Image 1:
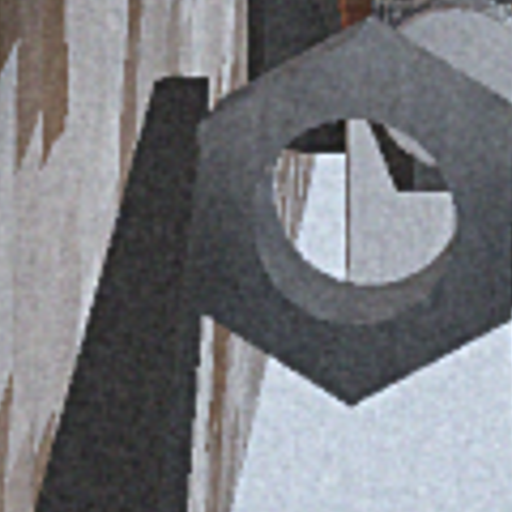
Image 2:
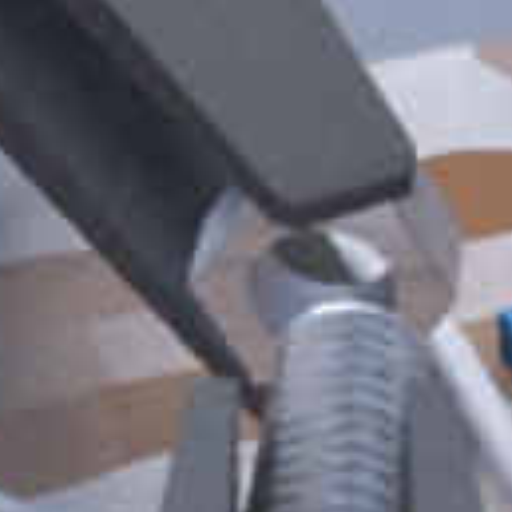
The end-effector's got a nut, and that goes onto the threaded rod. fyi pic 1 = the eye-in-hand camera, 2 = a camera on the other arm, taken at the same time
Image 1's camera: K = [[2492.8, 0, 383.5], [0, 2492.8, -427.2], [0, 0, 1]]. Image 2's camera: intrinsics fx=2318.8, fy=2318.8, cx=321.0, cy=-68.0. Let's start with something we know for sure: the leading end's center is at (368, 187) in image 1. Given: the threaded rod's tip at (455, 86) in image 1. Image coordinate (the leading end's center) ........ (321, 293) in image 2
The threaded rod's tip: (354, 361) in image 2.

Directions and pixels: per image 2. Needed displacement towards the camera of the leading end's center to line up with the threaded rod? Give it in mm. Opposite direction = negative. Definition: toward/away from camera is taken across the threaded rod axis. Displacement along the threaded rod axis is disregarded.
6.5
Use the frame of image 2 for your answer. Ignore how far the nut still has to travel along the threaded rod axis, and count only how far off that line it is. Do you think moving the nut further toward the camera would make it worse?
No
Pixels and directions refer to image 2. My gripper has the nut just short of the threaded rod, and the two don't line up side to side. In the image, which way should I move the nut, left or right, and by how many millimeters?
Right, 3.4 mm
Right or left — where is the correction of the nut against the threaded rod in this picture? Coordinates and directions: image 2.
Right
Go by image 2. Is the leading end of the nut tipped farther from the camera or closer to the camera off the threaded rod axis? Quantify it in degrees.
5° closer
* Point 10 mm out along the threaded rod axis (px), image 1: (460, 110)
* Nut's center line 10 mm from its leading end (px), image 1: (354, 221)
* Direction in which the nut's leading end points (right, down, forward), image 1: [0.08, 0.04, 1.00]
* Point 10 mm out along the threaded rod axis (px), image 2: (367, 276)
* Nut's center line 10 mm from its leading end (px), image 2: (334, 227)
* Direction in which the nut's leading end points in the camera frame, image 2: [-0.11, 0.43, -0.90]
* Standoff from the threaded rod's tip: 14.9 mm
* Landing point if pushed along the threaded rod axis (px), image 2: (299, 418)
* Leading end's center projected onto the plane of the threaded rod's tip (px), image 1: (369, 146)
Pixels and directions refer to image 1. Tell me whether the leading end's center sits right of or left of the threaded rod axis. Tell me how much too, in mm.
6.1 mm left
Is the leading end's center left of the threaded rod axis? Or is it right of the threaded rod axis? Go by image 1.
Left
